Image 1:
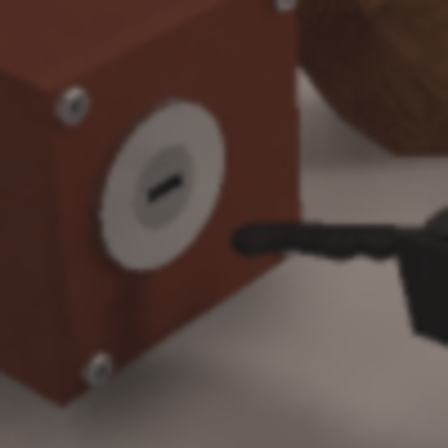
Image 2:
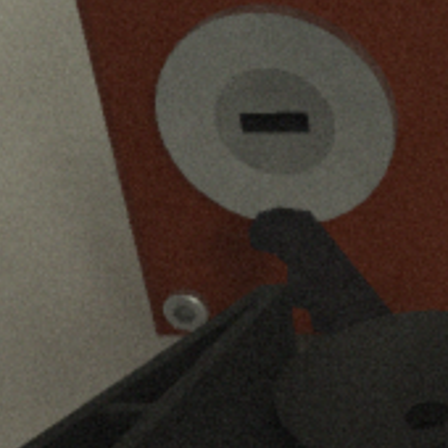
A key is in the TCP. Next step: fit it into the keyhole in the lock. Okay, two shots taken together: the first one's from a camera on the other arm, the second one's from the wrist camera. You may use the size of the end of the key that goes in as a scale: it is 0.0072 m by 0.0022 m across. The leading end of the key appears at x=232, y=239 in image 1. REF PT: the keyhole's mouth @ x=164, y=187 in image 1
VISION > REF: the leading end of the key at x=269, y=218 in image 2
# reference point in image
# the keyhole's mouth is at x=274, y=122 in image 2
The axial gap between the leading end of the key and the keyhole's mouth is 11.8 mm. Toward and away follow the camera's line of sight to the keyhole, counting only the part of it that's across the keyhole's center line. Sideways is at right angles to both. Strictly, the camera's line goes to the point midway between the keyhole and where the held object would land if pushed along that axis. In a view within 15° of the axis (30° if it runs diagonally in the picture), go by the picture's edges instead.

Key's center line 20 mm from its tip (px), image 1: x=369, y=244
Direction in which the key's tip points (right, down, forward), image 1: [-0.98, -0.01, 0.18]
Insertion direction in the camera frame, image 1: [-0.75, -0.27, 0.61]
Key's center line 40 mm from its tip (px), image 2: x=411, y=405
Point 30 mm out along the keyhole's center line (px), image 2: x=194, y=271
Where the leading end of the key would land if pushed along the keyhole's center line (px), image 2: x=296, y=164
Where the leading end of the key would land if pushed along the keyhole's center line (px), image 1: x=174, y=212
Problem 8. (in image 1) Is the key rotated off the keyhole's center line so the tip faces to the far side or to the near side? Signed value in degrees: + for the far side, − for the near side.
-24
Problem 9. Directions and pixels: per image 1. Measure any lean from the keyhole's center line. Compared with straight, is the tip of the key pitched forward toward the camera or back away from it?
The tip is pitched forward toward the camera.
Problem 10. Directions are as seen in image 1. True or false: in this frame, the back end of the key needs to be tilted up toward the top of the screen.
False
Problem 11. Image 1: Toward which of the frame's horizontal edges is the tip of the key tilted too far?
Toward the bottom edge
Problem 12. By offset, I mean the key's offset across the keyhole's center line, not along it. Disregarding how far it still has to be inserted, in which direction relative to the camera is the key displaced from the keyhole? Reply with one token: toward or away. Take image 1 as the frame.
away
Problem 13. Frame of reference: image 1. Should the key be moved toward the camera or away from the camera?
toward the camera
